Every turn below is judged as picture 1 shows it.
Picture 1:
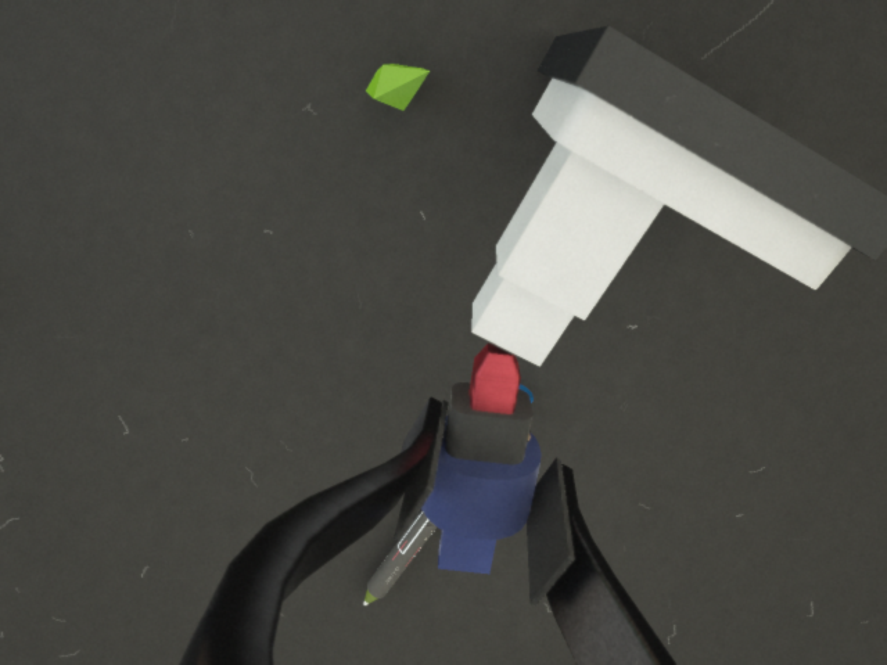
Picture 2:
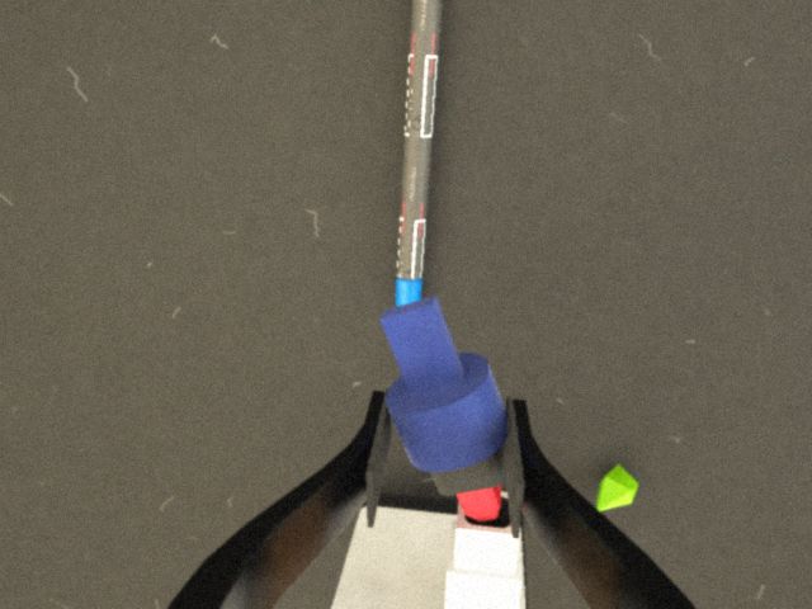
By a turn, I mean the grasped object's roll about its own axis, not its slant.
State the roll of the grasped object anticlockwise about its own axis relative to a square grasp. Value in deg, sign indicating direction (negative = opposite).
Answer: 5
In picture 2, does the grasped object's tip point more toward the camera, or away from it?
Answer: Away
